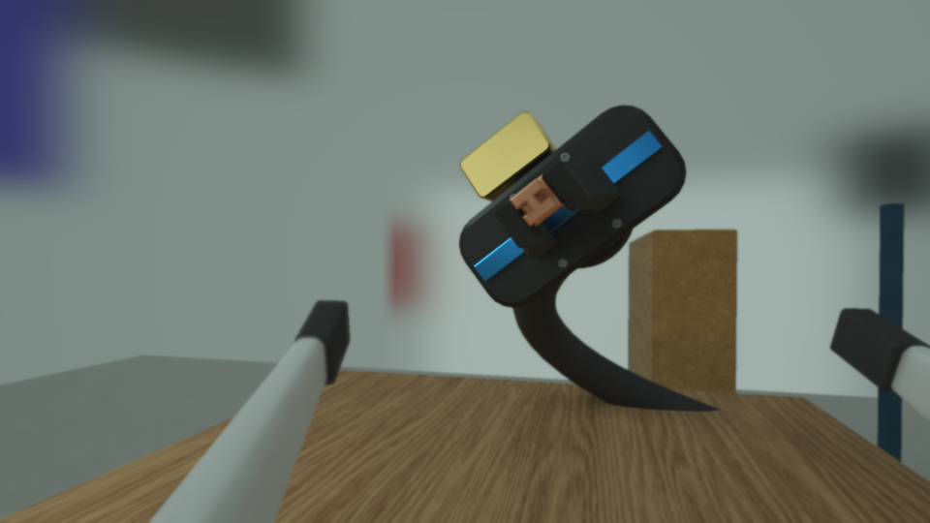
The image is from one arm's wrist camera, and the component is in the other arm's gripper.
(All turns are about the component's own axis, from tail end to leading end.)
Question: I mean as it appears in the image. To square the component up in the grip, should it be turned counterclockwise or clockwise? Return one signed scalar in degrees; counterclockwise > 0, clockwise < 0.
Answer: 0
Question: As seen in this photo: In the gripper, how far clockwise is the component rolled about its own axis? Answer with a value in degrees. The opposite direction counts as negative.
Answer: 0
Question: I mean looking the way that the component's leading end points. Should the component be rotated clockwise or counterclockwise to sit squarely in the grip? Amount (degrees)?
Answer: 0 degrees
